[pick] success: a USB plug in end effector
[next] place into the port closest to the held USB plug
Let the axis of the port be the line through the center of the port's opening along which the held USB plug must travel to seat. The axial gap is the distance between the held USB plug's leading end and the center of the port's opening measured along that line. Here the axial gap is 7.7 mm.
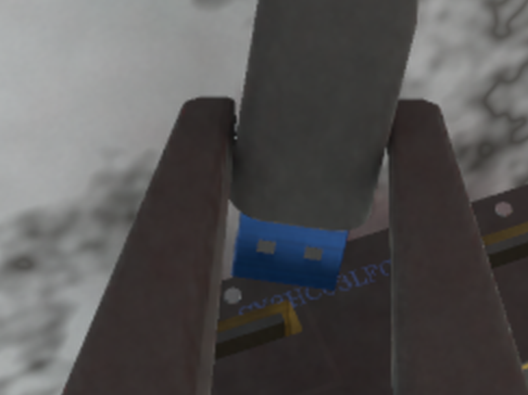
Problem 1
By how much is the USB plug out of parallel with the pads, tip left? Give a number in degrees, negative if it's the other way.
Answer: 10

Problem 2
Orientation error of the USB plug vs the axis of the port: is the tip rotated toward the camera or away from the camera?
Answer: Toward

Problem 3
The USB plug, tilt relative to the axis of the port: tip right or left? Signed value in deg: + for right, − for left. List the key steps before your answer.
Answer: Tip at (283, 270)
30 mm back along its center line: (324, 67)
If it were straight, that would be at (268, 75)
The difference has a component of 57.3 px right
At about 9.82 px/mm, that's 57.3 / 9.82 = 5.8 mm
Its back end leans asin(5.8 / 30) = 11° that way, so its tip points left
=> -11

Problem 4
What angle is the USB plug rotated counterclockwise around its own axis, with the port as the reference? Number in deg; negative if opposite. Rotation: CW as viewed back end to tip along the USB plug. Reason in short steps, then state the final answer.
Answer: Across its tip, its midline runs from (231, 262) to (335, 277)
Matched to the port, that would run from (234, 278) to (331, 261)
So it's rolled about 23° clockwise
=> -23

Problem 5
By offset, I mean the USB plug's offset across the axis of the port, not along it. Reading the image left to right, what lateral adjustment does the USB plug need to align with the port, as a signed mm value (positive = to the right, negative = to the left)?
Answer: -4.9 mm

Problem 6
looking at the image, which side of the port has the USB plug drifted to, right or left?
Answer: right

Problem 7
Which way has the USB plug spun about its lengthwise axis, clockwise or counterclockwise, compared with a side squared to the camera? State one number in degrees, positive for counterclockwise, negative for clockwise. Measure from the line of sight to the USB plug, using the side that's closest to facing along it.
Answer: 6

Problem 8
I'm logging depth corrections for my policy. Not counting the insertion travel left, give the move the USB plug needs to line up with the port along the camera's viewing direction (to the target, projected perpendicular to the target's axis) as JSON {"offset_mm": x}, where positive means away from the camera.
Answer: {"offset_mm": -2.0}

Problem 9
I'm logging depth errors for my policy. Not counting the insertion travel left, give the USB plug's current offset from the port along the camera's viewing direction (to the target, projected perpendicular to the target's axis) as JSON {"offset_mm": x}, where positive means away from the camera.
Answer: {"offset_mm": 2.0}

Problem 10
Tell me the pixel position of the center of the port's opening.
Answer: (246, 331)

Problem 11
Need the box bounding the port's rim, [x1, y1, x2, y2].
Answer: [190, 299, 303, 364]

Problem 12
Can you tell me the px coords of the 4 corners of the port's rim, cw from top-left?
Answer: (190, 331), (289, 299), (303, 331), (202, 364)

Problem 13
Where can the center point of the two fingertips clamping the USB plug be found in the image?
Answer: (310, 111)

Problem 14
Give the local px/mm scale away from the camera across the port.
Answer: 7.2

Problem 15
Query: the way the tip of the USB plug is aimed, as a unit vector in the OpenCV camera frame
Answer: [-0.13, 0.84, 0.52]

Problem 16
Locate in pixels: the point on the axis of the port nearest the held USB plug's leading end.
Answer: (242, 288)

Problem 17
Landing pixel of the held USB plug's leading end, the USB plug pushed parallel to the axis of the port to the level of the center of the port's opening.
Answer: (286, 312)
